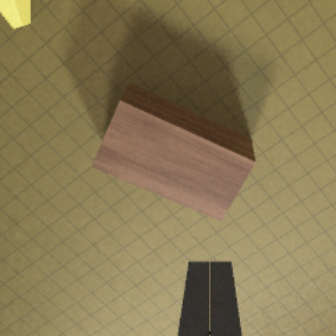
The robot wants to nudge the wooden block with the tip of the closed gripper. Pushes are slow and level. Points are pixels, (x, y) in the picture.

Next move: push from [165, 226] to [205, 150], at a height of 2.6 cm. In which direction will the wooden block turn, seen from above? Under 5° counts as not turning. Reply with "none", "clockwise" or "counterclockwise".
counterclockwise
